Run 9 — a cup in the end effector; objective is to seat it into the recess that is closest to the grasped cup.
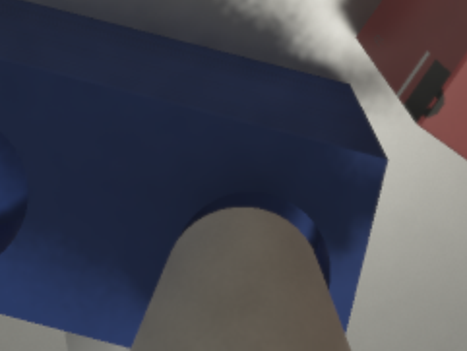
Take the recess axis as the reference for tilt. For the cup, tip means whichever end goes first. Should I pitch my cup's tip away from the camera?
Yes.
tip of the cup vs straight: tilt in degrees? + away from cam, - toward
-5°
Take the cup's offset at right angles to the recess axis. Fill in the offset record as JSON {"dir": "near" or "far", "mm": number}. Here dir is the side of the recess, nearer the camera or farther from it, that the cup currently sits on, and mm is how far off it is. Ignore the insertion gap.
{"dir": "near", "mm": 5}
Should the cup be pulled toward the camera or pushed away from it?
pushed
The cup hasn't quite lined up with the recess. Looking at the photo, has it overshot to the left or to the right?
It has overshot to the left.
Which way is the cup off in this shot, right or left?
It's off to the left.
